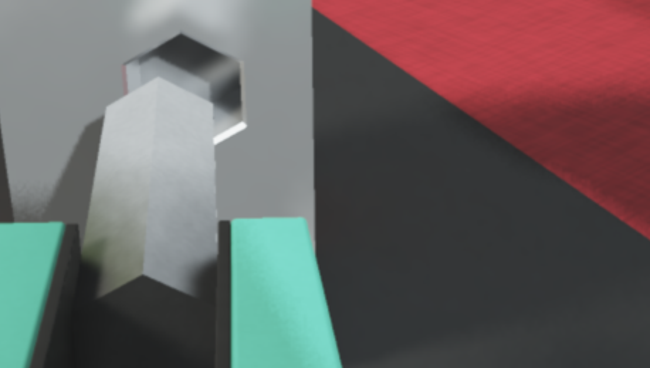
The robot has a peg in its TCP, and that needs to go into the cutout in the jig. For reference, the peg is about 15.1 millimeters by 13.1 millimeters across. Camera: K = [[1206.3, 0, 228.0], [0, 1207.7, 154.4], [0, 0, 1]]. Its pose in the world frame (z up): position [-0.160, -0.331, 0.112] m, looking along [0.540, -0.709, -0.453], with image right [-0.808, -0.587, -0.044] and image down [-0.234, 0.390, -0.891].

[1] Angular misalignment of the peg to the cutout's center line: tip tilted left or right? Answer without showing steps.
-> left
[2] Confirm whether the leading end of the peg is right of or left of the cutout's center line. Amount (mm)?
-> left, 2.0 mm
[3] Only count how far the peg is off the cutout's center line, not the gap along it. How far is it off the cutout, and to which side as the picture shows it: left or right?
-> 2.0 mm to the left
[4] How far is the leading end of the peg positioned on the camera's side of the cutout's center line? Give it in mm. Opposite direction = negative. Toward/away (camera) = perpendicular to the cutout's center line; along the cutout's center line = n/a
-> 0.1
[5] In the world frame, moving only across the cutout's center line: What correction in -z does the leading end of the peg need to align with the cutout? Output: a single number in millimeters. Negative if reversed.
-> 0.6
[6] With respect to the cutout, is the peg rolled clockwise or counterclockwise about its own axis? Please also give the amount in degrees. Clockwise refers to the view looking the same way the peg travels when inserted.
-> clockwise, 1.1°
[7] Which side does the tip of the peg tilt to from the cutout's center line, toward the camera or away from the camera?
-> away
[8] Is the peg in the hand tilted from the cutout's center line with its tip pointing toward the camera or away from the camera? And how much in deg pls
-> away, 2.1°
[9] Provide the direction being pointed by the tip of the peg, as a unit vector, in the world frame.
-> [0.61, -0.79, -0.02]
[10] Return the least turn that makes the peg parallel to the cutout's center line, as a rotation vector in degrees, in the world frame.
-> [-1, -1, -4]
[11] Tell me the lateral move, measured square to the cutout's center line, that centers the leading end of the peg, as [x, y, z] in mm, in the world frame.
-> [-1.6, -1.1, -0.6]
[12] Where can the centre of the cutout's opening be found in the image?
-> (184, 95)
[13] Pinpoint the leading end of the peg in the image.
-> (161, 133)
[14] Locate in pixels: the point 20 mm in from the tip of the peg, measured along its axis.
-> (156, 209)
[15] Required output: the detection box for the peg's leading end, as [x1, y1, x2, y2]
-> [107, 80, 214, 184]
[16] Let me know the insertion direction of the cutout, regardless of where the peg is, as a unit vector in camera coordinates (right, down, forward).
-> [0.04, -0.45, 0.89]
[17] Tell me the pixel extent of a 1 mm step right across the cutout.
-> 7.5
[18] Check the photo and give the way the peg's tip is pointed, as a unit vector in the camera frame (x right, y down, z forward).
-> [-0.02, -0.43, 0.90]
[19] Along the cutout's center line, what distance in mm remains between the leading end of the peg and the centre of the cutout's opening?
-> 12.5 mm
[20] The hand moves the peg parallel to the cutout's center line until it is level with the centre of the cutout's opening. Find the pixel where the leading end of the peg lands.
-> (169, 92)
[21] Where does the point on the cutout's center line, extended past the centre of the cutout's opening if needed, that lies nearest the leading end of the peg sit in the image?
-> (176, 136)
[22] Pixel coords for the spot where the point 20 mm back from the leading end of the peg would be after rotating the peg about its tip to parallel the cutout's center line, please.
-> (144, 213)
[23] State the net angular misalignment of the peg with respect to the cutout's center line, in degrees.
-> 4.0°
